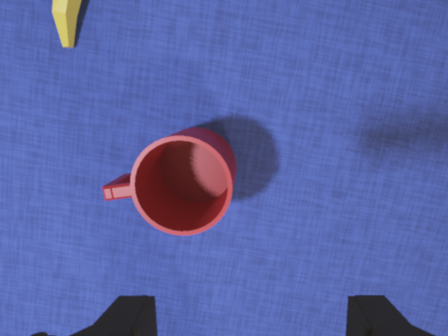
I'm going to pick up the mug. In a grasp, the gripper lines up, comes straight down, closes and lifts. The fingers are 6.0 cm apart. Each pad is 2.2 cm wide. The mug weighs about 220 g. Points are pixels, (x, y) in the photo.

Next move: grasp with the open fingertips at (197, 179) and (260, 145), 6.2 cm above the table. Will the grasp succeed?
Yes.
